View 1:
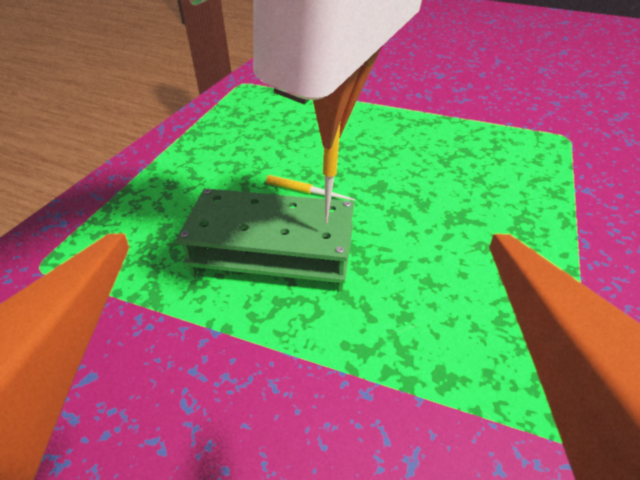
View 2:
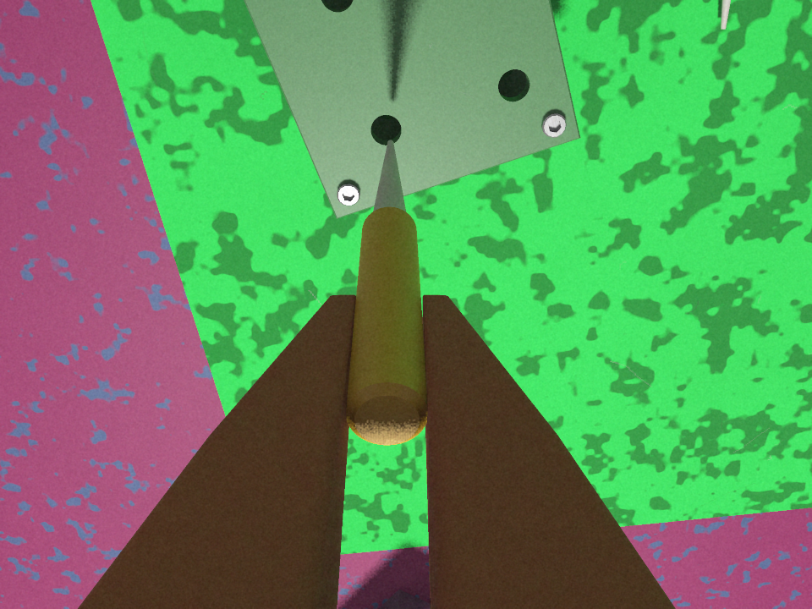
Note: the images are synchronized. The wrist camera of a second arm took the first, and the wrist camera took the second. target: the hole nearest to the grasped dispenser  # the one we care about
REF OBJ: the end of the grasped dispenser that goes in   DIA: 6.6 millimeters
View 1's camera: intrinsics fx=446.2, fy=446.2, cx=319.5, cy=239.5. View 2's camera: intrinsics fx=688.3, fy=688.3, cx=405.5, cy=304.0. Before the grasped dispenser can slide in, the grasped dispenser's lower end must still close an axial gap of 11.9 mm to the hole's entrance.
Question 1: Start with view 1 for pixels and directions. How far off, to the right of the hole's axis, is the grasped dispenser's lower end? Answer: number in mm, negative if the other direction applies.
0.1
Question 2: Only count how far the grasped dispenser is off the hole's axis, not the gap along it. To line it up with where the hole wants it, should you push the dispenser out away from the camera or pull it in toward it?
Pull in
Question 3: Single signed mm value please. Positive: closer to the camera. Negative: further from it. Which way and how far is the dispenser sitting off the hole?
-1.2
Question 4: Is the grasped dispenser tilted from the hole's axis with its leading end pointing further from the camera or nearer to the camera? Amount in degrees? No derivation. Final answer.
further, 1 deg
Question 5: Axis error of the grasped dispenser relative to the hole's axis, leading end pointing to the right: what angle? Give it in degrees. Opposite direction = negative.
-2
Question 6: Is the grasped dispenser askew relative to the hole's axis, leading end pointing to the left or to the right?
left
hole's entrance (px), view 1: (326, 235)
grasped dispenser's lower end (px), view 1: (326, 222)
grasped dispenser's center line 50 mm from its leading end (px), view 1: (329, 165)
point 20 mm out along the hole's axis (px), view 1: (326, 215)
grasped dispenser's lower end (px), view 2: (390, 142)
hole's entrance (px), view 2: (386, 130)
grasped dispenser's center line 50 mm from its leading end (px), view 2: (389, 247)
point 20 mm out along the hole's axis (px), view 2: (385, 156)
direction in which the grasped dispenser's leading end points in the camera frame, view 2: [-0.01, -0.53, 0.85]
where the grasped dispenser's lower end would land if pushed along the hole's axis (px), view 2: (390, 128)
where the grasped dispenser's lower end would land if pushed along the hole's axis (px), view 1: (326, 234)
